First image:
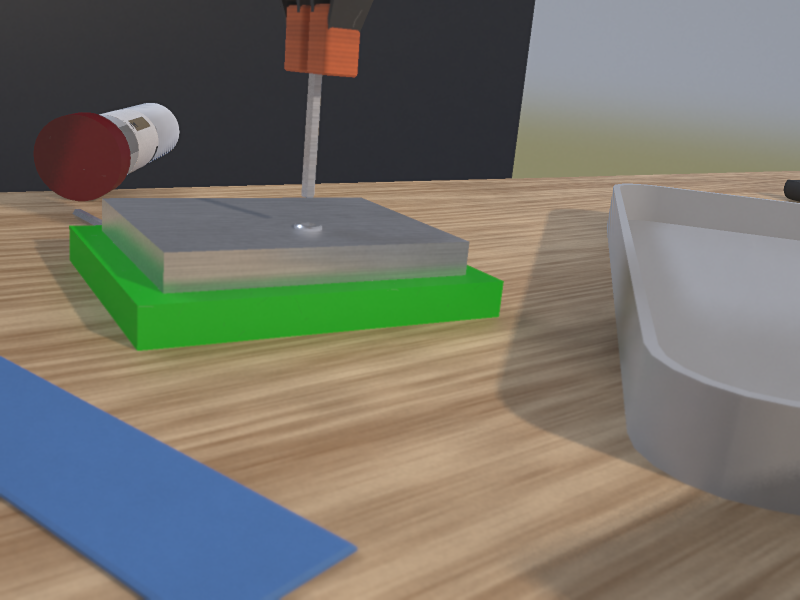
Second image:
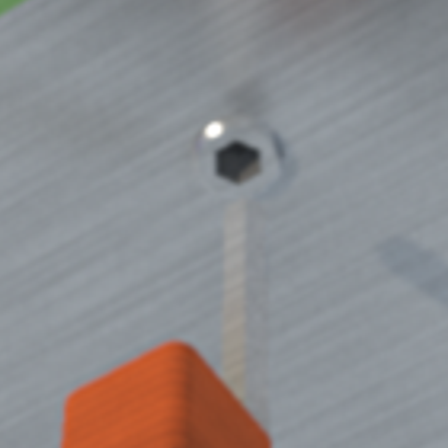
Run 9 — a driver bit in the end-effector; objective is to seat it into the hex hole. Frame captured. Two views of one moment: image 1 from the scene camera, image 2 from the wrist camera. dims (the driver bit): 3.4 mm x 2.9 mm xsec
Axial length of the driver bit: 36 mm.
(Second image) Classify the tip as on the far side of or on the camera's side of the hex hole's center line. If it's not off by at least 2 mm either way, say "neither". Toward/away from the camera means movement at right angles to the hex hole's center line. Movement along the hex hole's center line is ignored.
neither

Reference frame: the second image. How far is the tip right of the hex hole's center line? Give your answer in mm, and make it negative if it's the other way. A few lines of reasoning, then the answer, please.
Tip at (246,214), hex hole at (237,162)
Gap along the axis ≈ 6.8 mm
Pushed straight in, it lands at (246,163)
Its miss has a component of 9.1 px right
Scale that way ≈ 13.78 px/mm
Offset = 9.1 / 13.78 = 0.7 mm
Answer: 0.7

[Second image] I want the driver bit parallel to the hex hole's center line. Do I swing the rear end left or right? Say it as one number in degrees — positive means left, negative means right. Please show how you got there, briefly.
Tip at (246,214)
20 mm back along its center line: (246,391)
If it were straight, that would be at (246,391)
The difference has a component of 0.0 px right
At about 16.07 px/mm, that's 0.0 / 16.07 = 0.0 mm
Its rear end leans asin(0.0 / 20) = 0° that way
Answer: 0
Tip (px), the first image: (307,196)
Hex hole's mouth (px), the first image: (308,224)
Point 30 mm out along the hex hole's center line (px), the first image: (316,98)
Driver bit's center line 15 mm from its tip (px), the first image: (311,133)
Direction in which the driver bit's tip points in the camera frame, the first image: [-0.10, 0.96, 0.27]
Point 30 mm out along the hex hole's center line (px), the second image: (235,423)
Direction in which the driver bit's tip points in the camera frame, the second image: [-0.02, -0.60, 0.80]
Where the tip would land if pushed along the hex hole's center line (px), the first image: (305,223)
